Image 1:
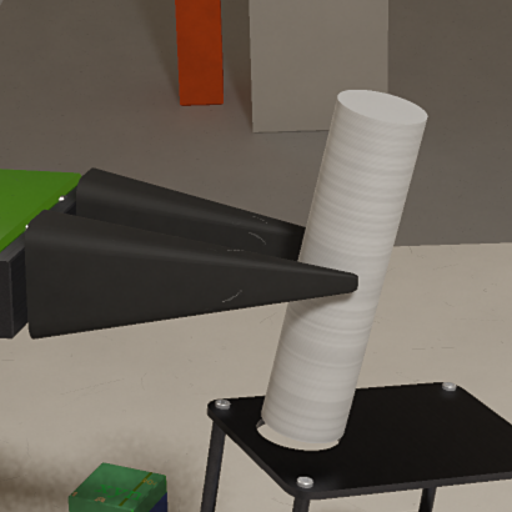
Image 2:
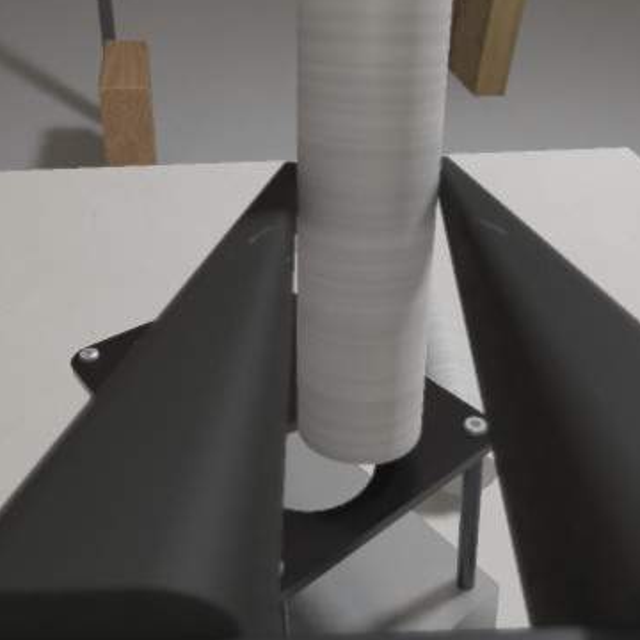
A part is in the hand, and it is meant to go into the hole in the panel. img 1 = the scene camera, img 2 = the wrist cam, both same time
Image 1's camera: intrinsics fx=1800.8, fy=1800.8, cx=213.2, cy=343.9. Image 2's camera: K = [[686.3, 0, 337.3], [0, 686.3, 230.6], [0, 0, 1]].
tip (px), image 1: [302, 421]
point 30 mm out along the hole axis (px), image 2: [304, 348]
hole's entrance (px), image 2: [312, 461]
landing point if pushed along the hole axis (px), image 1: [299, 445]
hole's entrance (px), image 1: [298, 431]
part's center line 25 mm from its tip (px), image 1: [320, 351]
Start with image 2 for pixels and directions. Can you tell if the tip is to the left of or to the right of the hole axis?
right
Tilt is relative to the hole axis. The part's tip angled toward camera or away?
toward
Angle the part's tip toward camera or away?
away
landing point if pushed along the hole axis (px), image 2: [359, 453]
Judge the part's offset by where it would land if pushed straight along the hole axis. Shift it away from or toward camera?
Toward
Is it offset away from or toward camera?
Away
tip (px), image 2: [358, 424]
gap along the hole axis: 8 mm
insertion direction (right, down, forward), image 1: [-0.13, 0.92, 0.37]
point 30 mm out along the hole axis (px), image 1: [312, 345]
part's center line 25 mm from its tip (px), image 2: [362, 321]
